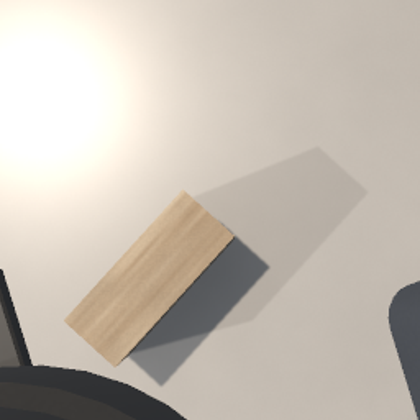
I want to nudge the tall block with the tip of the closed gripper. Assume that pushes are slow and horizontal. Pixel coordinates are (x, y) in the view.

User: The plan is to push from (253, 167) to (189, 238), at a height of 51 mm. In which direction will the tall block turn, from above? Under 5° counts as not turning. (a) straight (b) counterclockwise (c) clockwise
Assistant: a
